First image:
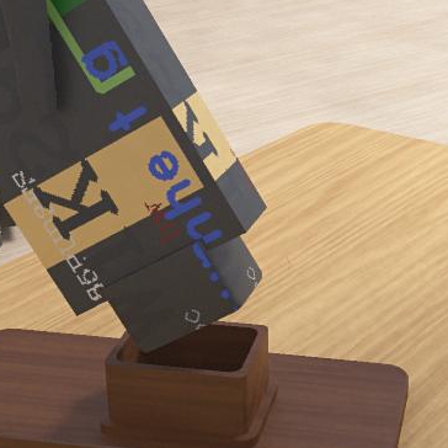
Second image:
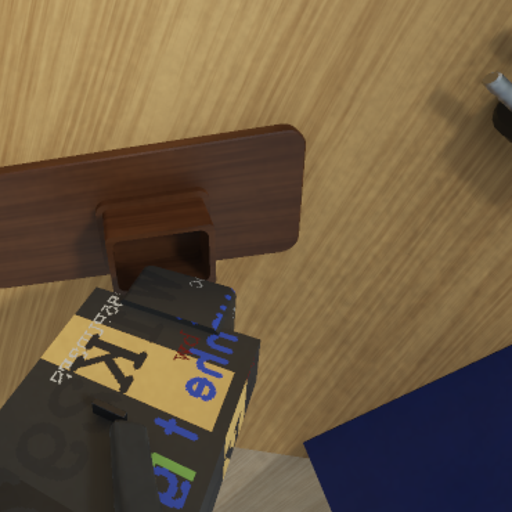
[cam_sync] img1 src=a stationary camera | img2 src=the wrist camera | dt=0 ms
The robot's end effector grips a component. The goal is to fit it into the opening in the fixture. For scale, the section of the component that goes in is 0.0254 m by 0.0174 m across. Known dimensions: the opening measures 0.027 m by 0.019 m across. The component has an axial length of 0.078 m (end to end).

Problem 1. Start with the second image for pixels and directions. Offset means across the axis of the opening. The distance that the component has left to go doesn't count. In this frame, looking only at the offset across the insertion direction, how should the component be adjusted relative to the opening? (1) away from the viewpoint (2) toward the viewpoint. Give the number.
2
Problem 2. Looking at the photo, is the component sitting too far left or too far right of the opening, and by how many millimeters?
Too far right, 4.6 mm
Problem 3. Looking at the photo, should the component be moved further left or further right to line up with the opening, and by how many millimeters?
Further left, 4.6 mm
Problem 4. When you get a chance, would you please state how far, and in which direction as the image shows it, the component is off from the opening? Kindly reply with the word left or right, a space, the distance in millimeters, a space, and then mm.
right 4.6 mm
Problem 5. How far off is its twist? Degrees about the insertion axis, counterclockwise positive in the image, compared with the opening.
-3.0
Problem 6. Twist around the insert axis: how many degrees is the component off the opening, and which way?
3.0°, clockwise
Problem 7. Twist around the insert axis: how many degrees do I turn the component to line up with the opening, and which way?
3.0°, counterclockwise
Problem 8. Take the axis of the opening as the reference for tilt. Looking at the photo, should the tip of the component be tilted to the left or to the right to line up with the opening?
To the left.
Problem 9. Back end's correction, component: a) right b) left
a
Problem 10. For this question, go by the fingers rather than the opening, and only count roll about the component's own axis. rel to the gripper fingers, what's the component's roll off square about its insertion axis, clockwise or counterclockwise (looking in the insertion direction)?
counterclockwise
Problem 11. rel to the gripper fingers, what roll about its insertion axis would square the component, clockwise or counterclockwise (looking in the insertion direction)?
clockwise
